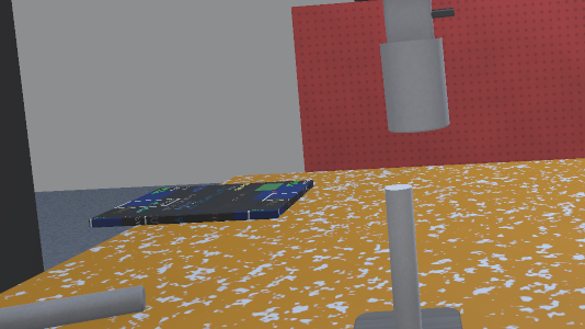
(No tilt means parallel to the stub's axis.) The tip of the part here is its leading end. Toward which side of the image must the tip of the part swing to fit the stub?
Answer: Left
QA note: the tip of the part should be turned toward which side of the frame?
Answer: Left
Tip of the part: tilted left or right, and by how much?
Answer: Right by 2°
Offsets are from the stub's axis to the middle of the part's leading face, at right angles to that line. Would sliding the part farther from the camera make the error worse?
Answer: No
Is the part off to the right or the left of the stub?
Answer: It's off to the right.
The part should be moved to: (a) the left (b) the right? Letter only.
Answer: a
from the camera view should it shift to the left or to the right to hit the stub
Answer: to the left
